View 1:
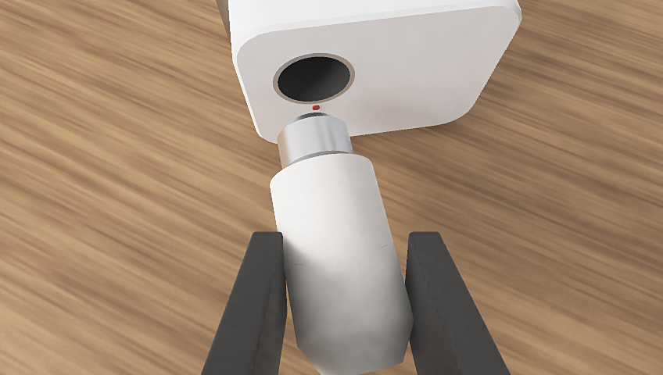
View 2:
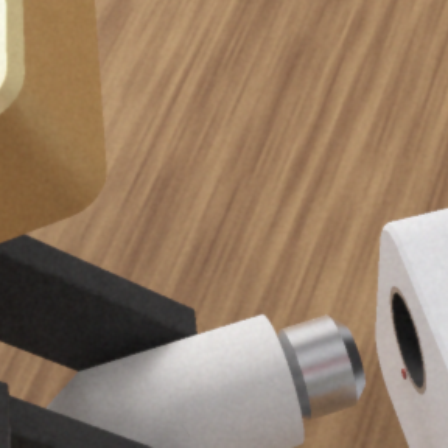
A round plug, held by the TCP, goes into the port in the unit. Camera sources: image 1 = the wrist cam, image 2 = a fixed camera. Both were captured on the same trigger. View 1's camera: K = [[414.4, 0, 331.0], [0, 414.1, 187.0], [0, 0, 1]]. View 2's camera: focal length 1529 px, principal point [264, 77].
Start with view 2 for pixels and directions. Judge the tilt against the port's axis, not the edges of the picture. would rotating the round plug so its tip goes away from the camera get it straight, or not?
no
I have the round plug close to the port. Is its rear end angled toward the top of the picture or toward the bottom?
Bottom
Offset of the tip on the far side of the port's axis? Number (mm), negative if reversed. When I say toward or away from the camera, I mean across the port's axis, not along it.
5
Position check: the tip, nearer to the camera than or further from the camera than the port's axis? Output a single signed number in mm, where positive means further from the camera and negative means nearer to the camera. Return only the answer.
5
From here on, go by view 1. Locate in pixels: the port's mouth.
[314, 80]
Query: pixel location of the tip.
[310, 126]
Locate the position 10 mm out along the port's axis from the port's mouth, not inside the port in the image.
[319, 116]
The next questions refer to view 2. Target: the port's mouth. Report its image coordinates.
[407, 340]
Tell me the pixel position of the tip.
[353, 356]
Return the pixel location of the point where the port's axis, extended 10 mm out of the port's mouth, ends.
[355, 353]
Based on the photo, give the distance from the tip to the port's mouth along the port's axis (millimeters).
10
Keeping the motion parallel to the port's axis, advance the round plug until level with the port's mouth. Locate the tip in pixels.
[402, 343]
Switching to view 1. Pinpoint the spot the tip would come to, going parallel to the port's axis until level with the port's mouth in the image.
[305, 93]
